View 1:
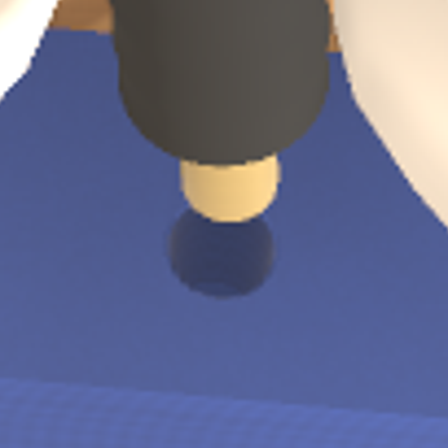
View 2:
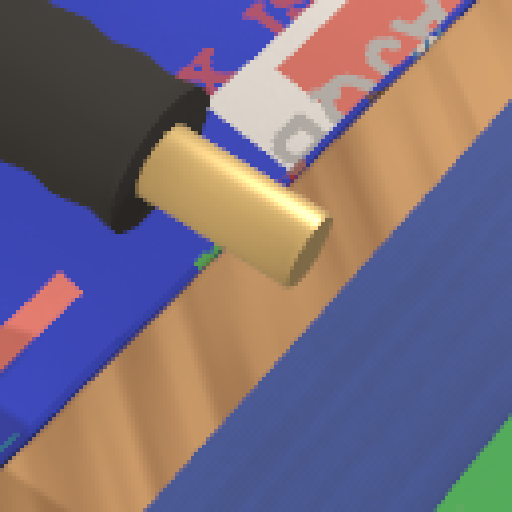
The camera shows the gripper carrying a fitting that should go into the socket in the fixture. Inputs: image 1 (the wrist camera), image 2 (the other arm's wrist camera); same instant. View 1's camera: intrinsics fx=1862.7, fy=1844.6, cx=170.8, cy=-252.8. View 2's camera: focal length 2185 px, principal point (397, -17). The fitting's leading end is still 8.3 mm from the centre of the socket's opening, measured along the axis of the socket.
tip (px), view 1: (229, 180)
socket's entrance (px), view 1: (221, 245)
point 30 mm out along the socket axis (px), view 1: (245, 54)
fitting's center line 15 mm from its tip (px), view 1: (224, 82)
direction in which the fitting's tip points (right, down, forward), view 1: [0.05, 0.66, 0.75]
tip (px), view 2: (310, 252)
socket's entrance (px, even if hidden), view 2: (384, 298)
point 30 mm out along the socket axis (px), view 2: (127, 110)
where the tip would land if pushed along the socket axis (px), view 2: (383, 305)
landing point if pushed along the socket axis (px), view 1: (224, 228)
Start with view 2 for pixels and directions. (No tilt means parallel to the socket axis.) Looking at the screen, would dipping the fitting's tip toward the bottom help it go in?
Yes
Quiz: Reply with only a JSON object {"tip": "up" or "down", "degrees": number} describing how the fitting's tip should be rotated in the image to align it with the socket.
{"tip": "down", "degrees": 5}
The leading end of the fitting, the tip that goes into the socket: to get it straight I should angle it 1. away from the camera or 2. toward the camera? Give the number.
2
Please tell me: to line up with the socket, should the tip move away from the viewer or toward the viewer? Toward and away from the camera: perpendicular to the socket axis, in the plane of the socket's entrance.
toward
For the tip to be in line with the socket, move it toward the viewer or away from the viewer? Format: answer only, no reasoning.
toward
